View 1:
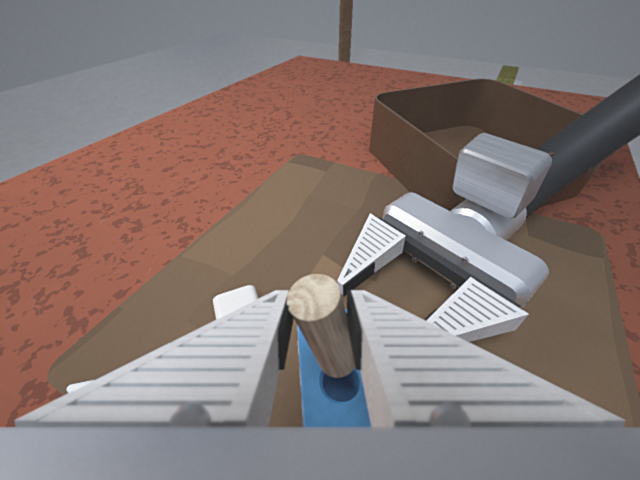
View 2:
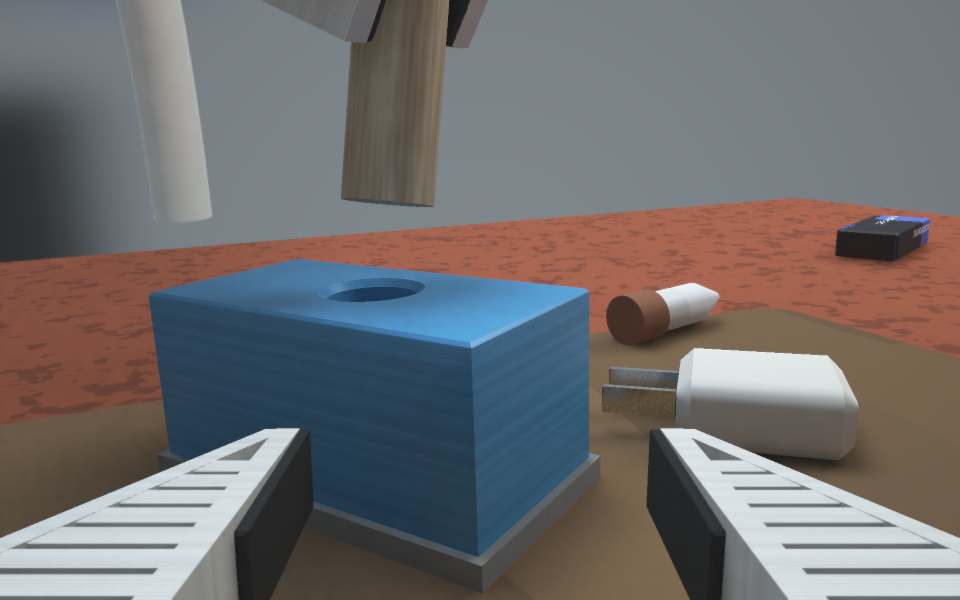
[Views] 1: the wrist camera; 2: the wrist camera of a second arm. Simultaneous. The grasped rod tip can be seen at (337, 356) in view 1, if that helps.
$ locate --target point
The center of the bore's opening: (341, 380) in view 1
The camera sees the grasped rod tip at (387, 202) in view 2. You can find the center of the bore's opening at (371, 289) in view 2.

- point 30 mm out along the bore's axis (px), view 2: (361, 131)
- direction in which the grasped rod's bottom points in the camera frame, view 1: [0.21, 0.68, 0.70]
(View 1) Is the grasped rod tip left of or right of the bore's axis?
left
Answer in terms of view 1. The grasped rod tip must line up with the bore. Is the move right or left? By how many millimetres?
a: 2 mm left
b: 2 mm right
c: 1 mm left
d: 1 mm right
b
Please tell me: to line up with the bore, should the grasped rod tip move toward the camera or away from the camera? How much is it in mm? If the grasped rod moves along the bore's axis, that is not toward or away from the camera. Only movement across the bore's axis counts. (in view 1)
toward, 4 mm
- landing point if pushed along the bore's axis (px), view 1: (336, 371)
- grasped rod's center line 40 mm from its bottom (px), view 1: (318, 309)
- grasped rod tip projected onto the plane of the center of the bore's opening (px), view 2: (392, 289)
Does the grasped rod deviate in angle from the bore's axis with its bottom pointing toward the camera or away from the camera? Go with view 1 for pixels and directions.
away
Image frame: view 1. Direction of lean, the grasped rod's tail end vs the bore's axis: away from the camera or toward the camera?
toward
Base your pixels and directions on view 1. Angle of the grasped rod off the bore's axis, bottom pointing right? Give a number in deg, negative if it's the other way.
+11.0
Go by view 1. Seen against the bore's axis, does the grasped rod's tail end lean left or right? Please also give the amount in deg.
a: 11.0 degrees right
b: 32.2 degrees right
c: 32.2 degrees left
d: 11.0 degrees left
d
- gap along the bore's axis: 17 mm
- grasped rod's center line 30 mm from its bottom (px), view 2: (399, 40)
